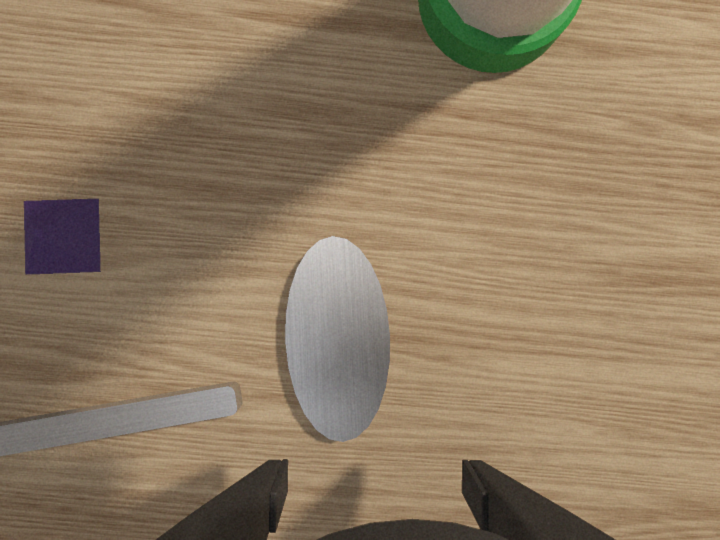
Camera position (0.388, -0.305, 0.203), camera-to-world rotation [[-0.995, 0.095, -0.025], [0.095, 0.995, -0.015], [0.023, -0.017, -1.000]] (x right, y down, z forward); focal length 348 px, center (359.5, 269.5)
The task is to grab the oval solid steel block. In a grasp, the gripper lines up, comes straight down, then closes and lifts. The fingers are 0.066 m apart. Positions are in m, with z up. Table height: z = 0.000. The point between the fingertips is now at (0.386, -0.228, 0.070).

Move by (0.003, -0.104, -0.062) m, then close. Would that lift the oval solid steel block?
No.
